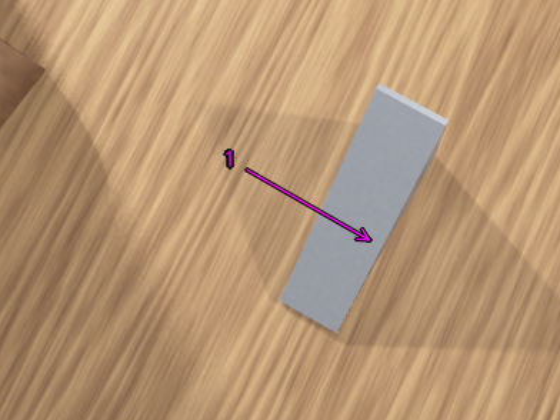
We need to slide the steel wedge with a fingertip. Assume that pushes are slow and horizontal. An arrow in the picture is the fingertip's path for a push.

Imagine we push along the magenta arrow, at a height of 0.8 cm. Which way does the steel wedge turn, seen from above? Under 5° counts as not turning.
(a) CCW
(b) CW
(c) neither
a
